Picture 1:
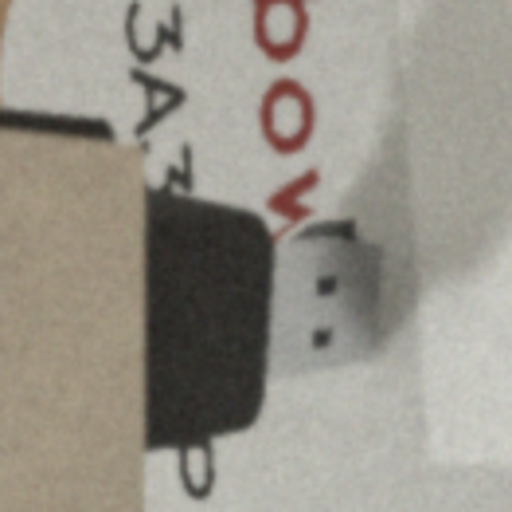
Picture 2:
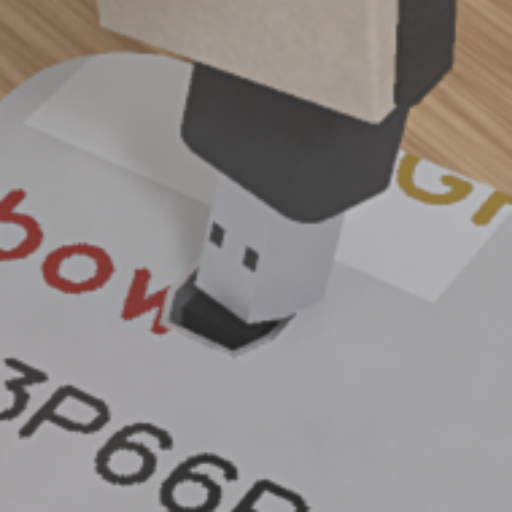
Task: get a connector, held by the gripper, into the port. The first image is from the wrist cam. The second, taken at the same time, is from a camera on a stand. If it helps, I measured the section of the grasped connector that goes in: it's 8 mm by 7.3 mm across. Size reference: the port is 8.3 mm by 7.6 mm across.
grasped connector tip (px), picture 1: [339, 293]
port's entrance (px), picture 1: [323, 280]
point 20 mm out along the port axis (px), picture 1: [68, 296]
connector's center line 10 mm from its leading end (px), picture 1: [235, 308]
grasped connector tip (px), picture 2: [253, 289]
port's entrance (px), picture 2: [226, 308]
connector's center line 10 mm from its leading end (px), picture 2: [277, 184]
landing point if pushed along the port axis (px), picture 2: [252, 296]
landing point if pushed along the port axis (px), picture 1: [346, 293]
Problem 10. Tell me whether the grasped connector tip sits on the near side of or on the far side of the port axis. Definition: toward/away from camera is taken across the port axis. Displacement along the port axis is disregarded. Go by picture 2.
far side
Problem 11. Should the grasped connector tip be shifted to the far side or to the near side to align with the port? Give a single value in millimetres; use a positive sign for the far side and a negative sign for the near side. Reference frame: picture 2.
-2
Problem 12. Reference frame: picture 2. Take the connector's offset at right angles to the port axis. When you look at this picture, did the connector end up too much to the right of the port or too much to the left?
right
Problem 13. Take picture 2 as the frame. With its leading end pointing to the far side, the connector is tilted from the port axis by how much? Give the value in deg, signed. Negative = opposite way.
-6
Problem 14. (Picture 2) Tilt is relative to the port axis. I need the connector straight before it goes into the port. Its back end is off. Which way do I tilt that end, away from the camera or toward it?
Toward the camera.
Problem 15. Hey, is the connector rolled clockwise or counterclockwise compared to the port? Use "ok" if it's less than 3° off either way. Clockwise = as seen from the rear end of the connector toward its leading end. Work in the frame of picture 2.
clockwise
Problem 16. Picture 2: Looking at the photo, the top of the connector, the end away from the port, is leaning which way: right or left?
right
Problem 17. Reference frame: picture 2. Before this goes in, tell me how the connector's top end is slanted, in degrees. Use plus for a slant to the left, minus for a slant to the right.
-6°
